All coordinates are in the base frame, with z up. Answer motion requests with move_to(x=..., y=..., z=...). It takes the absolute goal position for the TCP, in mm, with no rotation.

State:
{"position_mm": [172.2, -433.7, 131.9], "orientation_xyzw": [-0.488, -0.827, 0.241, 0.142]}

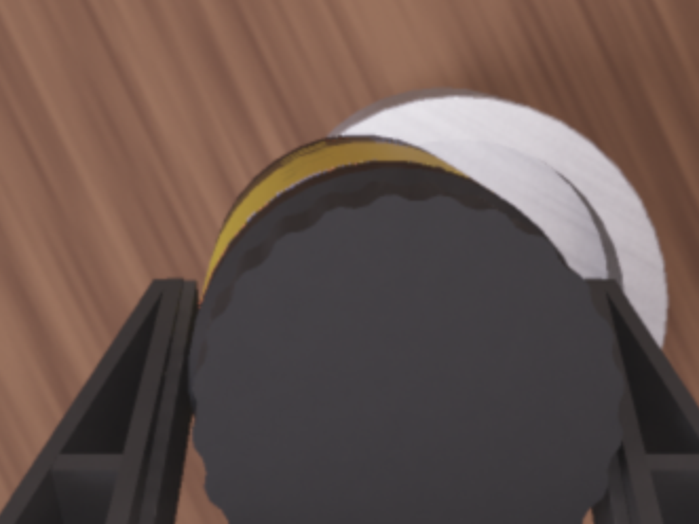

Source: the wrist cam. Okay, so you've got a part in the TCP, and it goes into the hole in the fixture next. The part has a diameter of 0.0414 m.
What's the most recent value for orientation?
[-0.488, -0.827, 0.241, 0.142]

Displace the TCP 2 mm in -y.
move_to(x=172.2, y=-435.7, z=131.9)
